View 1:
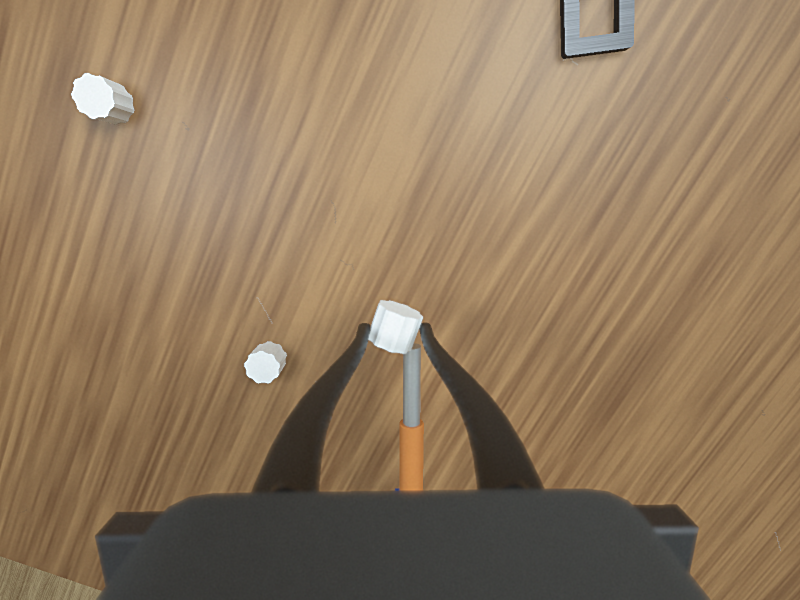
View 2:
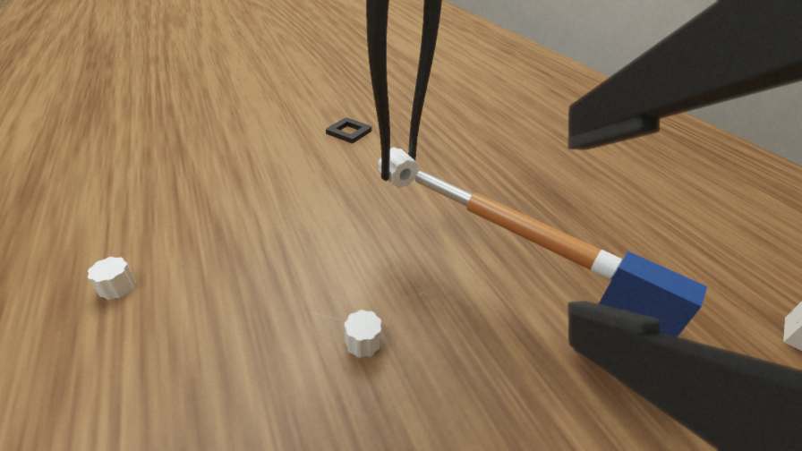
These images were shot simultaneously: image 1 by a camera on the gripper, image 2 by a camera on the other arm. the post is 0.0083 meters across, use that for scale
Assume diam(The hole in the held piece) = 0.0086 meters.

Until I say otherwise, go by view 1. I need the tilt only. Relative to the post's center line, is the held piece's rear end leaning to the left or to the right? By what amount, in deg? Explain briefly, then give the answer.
Leading end at [388, 343]
10 mm back along its center line: [396, 323]
If it were straight, that would be at [388, 322]
The difference has a component of 7.2 px to the right
At about 2.24 px/mm, that's 7.2 / 2.24 = 3.2 mm
Its rear end leans asin(3.2 / 10) = 19° that way, so its leading end points to the left
Answer: Right, 19°
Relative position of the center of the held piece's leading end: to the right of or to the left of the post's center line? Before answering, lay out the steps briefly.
Leading end at [388, 343], post at [412, 346]
Gap along the axis ≈ 3.4 mm
Pushed straight on, it lands at [389, 350]
Its miss has a component of 23.1 px to the left
Scale that way ≈ 2.17 px/mm
Offset = 23.1 / 2.17 = 10.6 mm
Answer: Left
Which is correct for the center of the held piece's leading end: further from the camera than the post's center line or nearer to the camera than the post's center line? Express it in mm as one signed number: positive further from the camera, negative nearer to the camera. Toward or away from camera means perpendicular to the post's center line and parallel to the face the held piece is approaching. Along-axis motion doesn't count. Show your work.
View 1: leading end at [388, 343], post at [412, 346]
View 2: leading end at [405, 174], post at [419, 176]
Let g be the gap along the axis, d the offset away from view 1's camera, and s the offset to the right in view 1
s ≈ -10.6 mm
In view 1 it looks 1.2 mm out along the axis: 0.94 g + 0.35 d + 0.01 s = 1.2
In view 2 it looks 2.5 mm across the axis (down is positive): 0.78 d - 0.63 s = 2.5
Solving: g = 3.4 mm, d = -5.4 mm
Answer: -5.4
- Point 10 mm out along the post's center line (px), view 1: [412, 325]
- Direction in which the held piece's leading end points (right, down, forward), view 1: [-0.32, 0.92, 0.24]
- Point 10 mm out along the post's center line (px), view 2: [407, 170]
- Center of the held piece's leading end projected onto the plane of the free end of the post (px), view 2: [409, 176]
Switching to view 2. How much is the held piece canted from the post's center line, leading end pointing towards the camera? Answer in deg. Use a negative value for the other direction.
15
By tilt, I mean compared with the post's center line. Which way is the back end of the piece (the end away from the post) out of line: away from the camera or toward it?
Away from the camera
